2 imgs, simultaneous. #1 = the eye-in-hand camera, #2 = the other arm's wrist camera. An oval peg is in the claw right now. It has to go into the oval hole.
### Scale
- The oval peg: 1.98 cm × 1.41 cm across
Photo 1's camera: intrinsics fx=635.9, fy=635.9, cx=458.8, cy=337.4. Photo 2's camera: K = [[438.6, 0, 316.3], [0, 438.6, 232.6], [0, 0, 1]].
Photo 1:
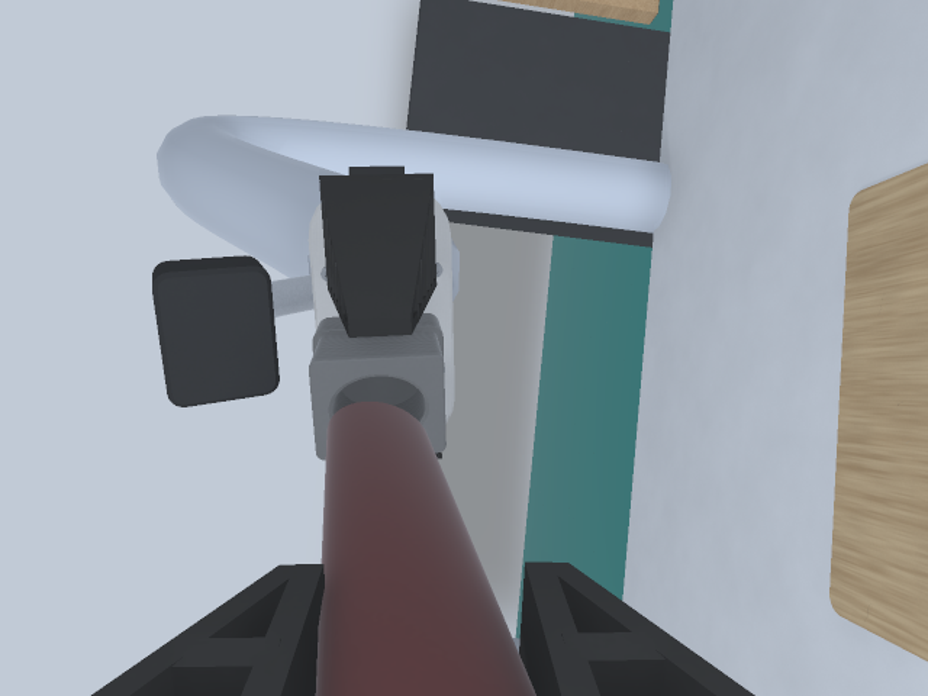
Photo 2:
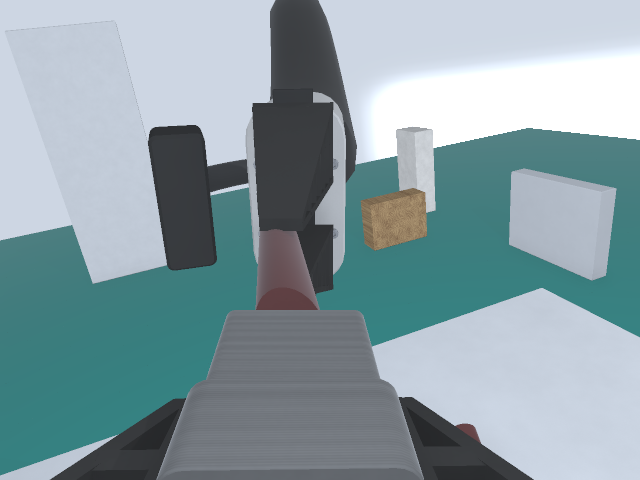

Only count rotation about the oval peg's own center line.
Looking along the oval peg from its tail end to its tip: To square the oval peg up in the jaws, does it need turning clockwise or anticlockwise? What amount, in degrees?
anticlockwise, 22°

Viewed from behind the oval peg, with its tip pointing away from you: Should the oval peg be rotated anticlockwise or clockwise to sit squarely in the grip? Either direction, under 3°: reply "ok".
anticlockwise

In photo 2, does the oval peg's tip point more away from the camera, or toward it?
toward

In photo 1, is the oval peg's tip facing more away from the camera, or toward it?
away
